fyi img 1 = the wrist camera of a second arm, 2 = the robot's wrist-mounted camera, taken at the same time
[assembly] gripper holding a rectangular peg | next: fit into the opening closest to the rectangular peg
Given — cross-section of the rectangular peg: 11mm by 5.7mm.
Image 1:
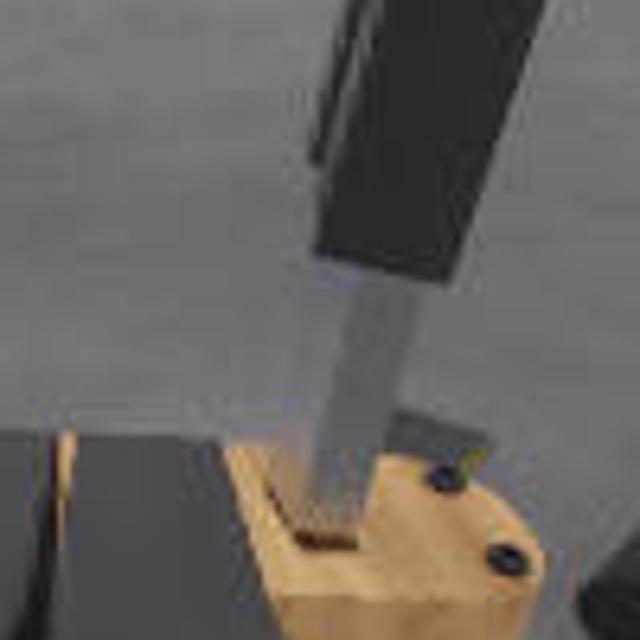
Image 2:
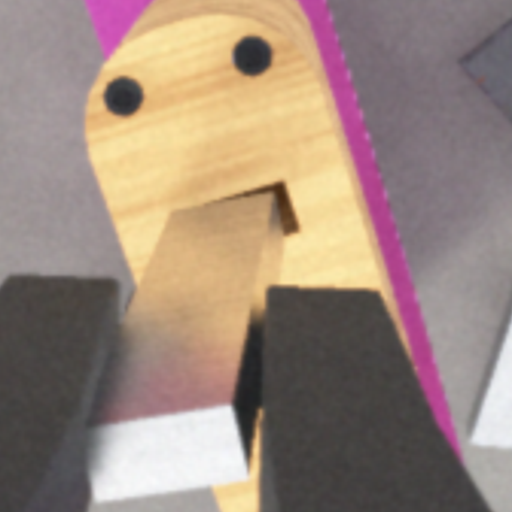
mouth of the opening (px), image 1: (311, 518)
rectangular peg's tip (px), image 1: (308, 503)
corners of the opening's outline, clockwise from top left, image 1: (260, 484), (320, 487), (365, 555), (302, 552)
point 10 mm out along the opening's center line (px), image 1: (341, 420)
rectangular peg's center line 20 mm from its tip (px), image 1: (364, 294)
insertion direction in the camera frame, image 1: [-0.20, 0.86, 0.46]
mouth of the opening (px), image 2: (241, 221)
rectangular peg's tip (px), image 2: (228, 227)
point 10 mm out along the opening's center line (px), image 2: (239, 250)
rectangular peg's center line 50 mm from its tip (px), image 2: (164, 447)
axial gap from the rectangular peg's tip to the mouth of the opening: 0.7 mm
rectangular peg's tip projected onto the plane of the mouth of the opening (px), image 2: (228, 225)
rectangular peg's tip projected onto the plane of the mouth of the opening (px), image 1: (306, 510)
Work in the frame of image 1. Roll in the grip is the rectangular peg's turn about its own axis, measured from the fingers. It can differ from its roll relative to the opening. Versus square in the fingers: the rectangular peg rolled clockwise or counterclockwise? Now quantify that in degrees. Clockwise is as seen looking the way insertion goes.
counterclockwise, 14 degrees
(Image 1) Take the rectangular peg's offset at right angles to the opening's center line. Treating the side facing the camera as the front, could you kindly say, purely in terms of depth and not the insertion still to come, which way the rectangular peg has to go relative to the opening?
Toward the front
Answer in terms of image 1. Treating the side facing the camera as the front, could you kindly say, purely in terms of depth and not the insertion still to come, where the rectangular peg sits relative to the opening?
Behind it
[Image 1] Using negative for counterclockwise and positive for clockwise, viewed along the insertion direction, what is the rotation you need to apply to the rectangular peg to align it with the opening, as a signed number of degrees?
-6°
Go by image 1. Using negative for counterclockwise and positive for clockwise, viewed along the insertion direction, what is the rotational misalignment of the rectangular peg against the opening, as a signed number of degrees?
+6°
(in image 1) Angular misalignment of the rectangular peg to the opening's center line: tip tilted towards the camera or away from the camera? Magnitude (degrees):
towards, 3 degrees
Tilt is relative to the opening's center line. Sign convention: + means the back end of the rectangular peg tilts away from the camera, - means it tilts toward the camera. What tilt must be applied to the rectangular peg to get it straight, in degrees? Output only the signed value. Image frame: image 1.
-3
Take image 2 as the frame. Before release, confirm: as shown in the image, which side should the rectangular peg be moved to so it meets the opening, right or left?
Right
